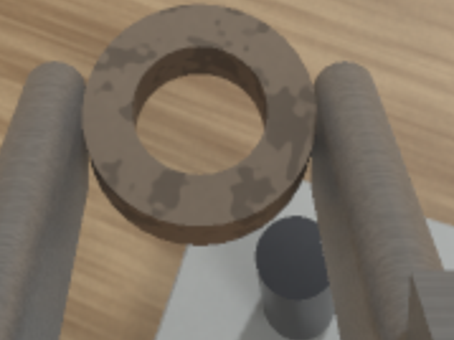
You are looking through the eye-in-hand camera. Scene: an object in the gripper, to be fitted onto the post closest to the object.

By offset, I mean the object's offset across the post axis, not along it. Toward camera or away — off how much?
2.6 mm away from the camera.

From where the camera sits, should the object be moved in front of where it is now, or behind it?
in front

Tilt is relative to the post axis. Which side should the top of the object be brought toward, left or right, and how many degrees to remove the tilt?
Left, 5°

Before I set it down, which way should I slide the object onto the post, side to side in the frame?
Right

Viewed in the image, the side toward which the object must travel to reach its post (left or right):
Right

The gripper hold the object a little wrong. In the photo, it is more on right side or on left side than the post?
Left side
